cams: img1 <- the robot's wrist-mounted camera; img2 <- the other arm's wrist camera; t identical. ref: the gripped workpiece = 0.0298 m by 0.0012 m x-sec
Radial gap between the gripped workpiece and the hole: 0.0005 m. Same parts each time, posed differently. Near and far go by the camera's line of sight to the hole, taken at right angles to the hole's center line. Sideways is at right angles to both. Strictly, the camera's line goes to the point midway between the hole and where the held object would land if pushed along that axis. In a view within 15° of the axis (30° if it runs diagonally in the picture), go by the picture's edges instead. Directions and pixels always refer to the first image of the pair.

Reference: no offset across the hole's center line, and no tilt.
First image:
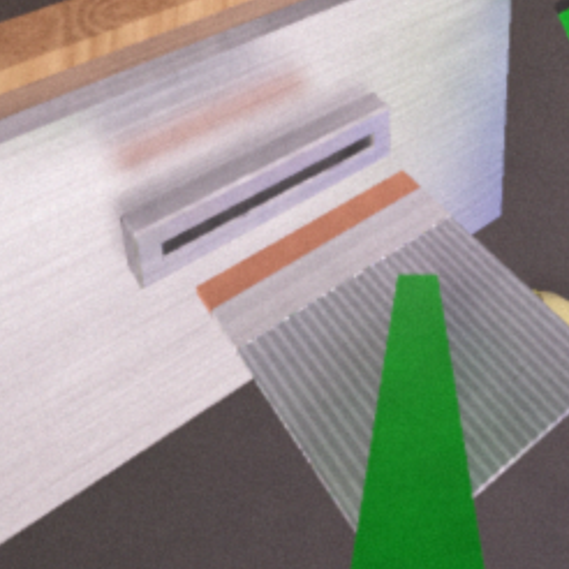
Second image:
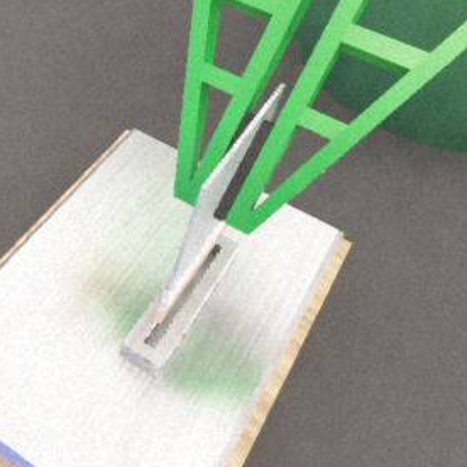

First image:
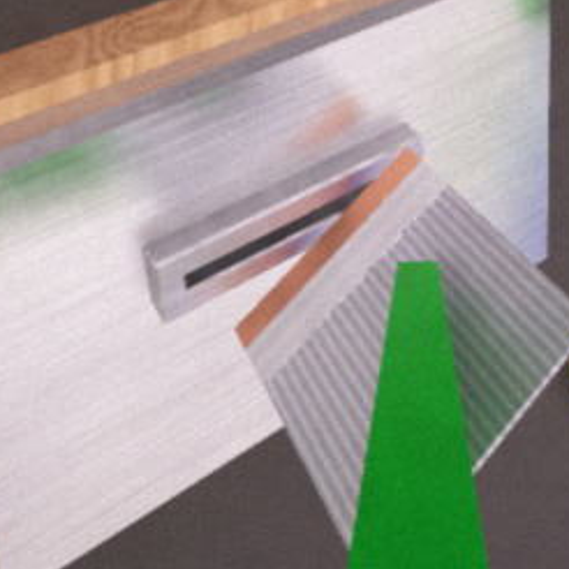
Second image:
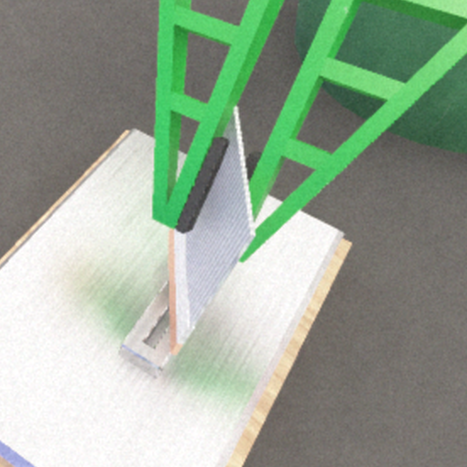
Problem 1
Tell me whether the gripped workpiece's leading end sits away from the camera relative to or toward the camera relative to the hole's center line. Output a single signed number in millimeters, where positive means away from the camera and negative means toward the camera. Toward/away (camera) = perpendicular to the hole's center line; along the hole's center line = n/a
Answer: 3
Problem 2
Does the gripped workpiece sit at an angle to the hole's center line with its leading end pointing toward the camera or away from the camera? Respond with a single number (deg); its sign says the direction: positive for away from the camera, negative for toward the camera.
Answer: 7
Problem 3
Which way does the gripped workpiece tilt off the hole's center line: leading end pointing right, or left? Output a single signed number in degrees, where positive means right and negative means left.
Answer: 2
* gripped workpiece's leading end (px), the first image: (326, 236)
